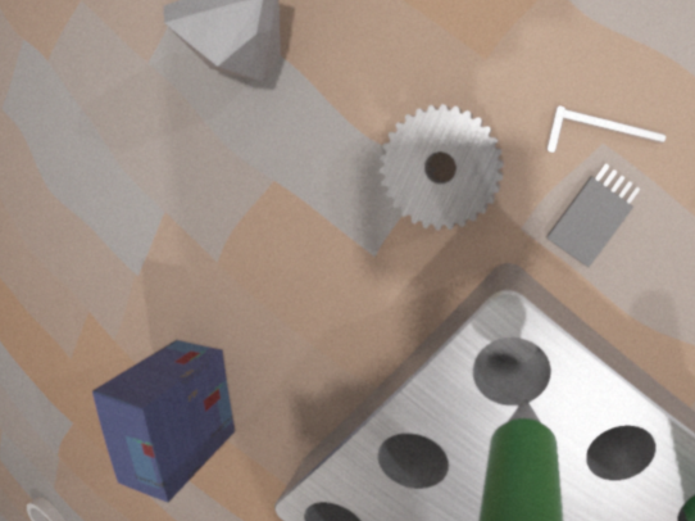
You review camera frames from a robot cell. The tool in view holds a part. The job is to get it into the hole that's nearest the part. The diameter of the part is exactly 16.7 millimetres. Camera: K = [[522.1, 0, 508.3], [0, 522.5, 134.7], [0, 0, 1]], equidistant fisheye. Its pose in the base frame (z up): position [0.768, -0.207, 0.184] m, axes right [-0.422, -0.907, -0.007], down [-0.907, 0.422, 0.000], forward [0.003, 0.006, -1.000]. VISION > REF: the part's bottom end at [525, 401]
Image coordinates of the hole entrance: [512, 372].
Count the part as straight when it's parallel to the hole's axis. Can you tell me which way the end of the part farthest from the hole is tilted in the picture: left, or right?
Left

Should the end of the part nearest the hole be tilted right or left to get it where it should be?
left

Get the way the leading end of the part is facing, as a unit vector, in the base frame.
[-0.02, -0.03, -1.00]

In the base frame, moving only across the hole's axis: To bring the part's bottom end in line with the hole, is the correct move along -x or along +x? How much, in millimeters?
+x, 4.5 mm

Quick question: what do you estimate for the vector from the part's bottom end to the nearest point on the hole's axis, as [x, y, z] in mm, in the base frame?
[4.5, 2.0, 0.0]

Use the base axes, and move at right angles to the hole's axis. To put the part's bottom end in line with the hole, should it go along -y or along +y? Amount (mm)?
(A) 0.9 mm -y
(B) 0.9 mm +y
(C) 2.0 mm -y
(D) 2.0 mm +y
D

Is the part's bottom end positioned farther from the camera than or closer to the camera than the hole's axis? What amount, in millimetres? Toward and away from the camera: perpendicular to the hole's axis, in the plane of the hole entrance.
Farther, 3.3 mm
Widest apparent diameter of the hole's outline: 79 px
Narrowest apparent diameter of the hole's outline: 69 px
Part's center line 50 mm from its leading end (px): [521, 513]
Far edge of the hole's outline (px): [513, 406]
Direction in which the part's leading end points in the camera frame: [0.04, 0.00, 1.00]
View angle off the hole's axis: 26°
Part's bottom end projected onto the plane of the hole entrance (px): [524, 381]
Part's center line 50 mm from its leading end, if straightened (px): [530, 513]
